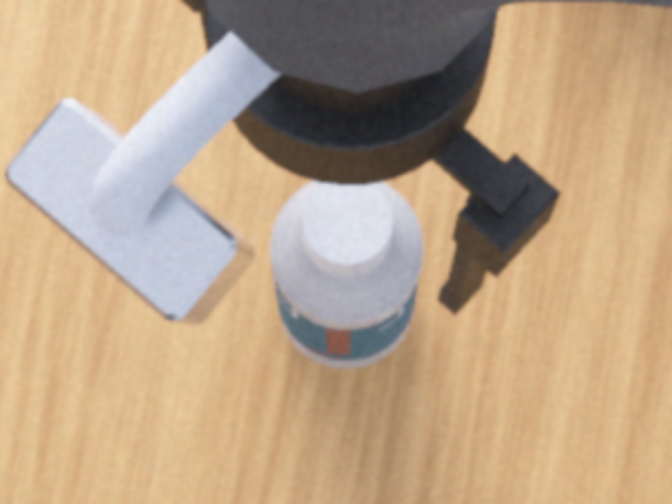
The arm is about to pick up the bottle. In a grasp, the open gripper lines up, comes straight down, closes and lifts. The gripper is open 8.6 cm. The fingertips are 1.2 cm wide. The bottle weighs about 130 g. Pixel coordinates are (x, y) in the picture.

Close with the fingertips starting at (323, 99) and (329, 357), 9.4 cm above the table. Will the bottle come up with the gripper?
Yes.
